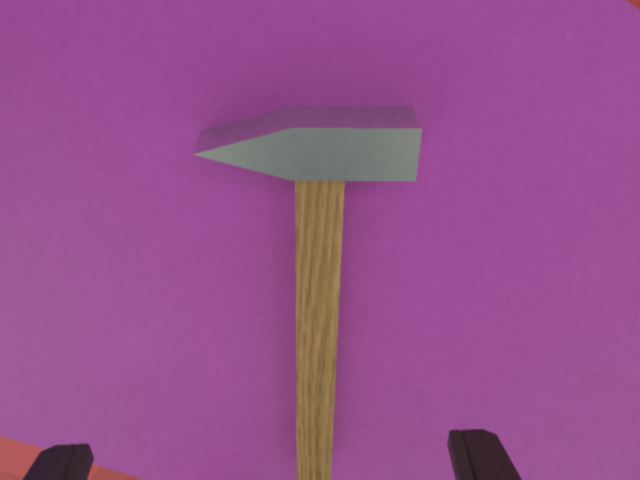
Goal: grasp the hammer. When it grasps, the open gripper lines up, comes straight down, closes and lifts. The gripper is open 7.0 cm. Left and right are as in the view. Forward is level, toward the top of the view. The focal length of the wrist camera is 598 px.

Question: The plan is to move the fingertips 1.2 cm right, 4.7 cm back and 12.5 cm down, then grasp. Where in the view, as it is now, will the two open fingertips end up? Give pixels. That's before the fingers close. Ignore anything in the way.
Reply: [232, 264] and [401, 258]

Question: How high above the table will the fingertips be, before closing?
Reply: 0.9 cm

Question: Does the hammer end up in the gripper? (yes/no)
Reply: yes
